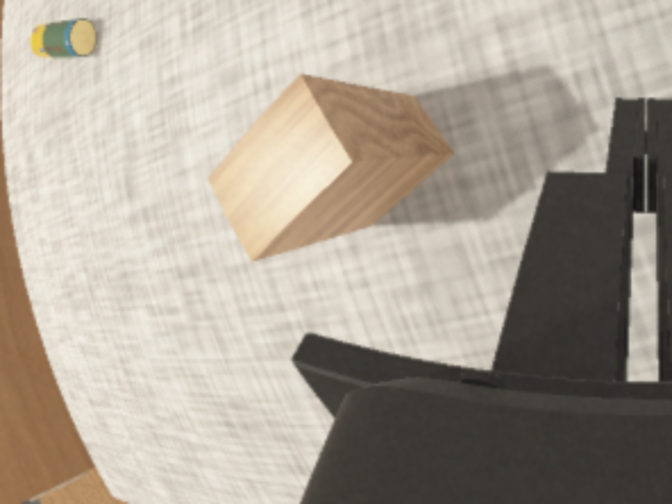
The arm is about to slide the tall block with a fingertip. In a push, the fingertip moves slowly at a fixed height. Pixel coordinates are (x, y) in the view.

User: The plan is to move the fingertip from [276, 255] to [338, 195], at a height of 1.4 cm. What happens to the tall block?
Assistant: It slides along with almost no turn.
